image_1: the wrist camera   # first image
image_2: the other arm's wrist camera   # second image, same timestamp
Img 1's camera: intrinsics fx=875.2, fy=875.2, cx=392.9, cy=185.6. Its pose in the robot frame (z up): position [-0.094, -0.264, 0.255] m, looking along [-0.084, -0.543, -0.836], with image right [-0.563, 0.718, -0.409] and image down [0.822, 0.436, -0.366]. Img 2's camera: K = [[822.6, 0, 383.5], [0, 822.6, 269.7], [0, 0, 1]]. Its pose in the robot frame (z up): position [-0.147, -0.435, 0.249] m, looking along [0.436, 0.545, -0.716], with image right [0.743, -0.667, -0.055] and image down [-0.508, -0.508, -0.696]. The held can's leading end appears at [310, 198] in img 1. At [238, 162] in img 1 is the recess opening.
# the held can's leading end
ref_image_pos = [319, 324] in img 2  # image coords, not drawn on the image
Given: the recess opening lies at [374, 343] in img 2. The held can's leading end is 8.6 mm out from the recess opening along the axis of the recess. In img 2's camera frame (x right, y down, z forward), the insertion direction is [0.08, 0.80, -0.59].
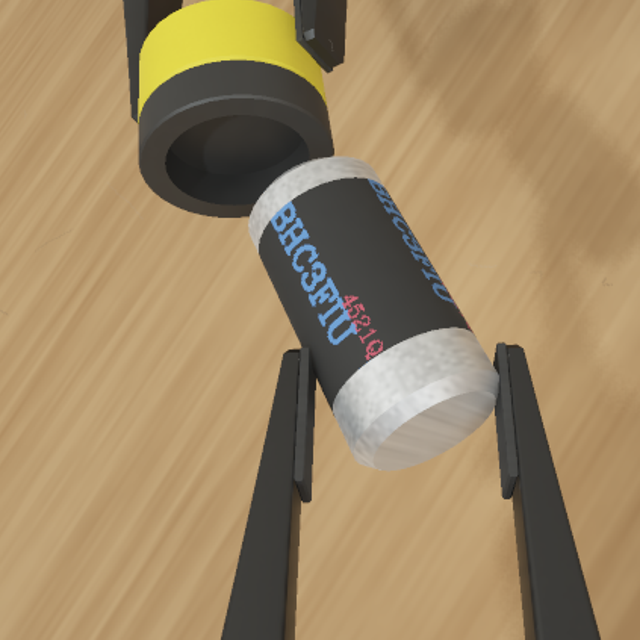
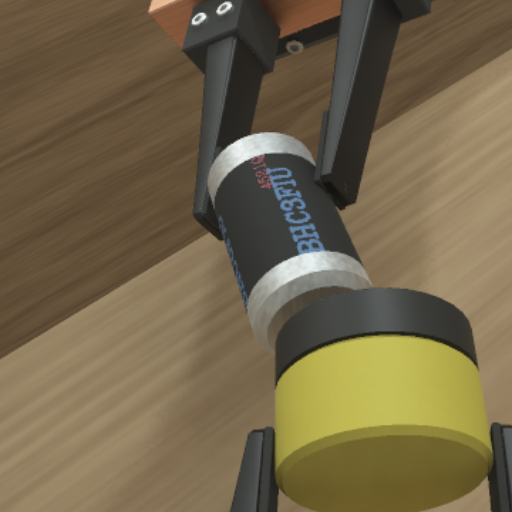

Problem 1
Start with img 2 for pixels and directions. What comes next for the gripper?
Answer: Swing the held can's tail end 15 degrees right and 7 degrees toward the camera, pivoting on its leading end. Shift the held can 0.0093 m right and 0.0064 m toward the camera. Then slide it straight in.
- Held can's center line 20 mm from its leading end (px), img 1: [360, 291]
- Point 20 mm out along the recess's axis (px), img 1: [246, 261]
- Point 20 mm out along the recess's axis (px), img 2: [366, 249]
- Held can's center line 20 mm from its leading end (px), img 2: [290, 249]
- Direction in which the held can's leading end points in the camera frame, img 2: [0.33, 0.68, -0.65]
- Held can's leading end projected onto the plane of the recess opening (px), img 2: [320, 366]
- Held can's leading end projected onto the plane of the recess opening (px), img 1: [304, 158]
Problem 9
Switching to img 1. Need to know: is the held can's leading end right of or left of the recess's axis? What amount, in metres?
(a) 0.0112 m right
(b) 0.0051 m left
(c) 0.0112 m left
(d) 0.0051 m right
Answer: a
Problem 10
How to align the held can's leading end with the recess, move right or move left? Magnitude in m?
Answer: Left, 0.0112 m
